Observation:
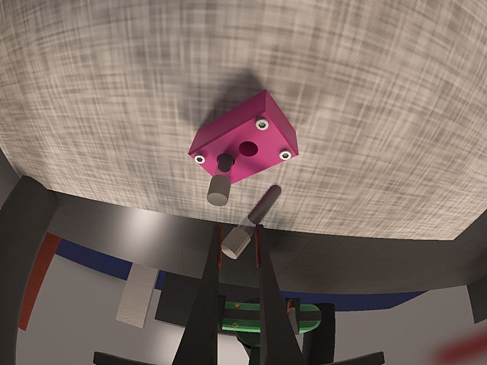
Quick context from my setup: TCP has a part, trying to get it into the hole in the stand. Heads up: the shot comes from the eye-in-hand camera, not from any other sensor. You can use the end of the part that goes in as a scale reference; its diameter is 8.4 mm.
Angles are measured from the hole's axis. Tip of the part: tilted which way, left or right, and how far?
29° to the right
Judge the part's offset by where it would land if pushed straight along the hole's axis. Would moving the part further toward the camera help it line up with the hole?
Yes
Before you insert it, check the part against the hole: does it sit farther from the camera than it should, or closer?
Farther
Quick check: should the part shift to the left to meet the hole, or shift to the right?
It should shift to the left.
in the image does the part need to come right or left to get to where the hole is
left
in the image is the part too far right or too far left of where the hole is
too far right
